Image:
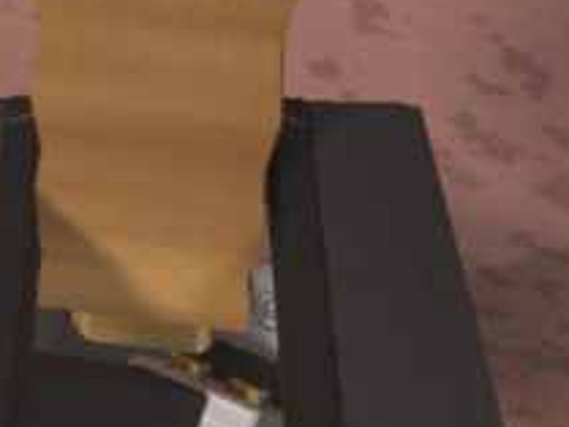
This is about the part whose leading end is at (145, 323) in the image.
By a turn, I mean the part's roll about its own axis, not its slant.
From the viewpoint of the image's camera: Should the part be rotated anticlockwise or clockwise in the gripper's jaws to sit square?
anticlockwise

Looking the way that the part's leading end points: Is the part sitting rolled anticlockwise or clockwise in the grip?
clockwise

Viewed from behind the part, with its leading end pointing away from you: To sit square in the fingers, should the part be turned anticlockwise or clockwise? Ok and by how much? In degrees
anticlockwise, 6°

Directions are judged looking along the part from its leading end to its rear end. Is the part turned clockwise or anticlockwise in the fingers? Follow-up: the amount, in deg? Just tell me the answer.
anticlockwise, 6°
